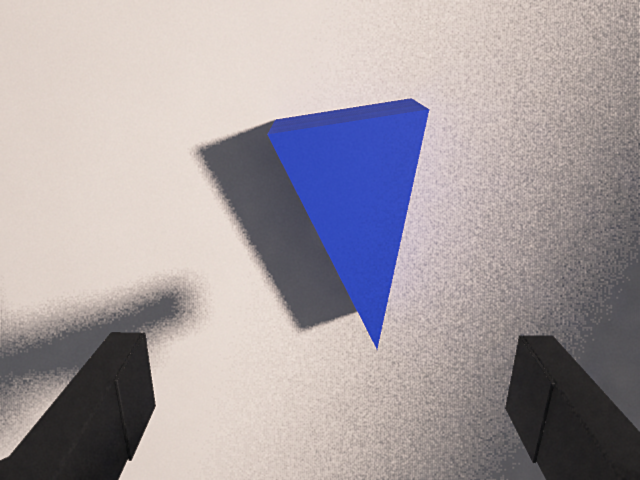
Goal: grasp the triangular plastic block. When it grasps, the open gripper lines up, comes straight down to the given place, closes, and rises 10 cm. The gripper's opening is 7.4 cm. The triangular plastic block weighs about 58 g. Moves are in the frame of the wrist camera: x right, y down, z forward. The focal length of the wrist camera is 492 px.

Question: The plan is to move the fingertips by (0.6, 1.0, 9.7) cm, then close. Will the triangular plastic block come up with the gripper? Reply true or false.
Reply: true

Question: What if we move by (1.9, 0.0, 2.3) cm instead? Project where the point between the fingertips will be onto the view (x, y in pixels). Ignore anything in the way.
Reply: (404, 347)

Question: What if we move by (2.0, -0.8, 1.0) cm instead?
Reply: (417, 326)
